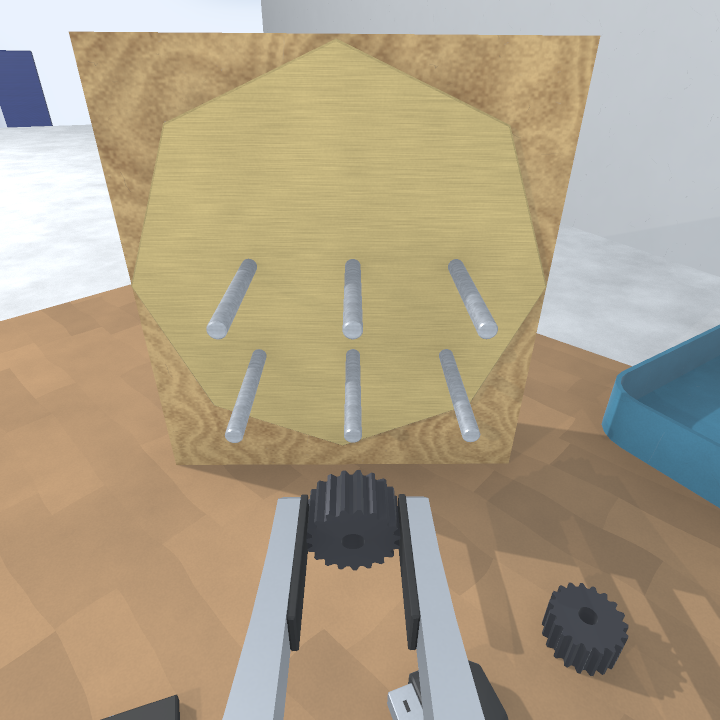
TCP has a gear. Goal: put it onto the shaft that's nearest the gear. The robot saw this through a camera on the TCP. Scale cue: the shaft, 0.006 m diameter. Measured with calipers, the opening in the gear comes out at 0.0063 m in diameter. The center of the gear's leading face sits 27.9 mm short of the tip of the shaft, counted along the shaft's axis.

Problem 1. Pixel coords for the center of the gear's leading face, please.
[352, 501]
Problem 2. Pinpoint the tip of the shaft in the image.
[352, 436]
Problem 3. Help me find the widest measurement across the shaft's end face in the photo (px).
15 px
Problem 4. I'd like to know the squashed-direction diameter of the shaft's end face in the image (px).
12 px
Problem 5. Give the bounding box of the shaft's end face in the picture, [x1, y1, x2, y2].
[345, 430, 360, 442]
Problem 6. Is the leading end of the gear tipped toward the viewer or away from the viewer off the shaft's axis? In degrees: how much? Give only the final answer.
Toward, 2 deg
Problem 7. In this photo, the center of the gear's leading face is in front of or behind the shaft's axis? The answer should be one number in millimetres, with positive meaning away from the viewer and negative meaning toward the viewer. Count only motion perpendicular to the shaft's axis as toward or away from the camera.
0
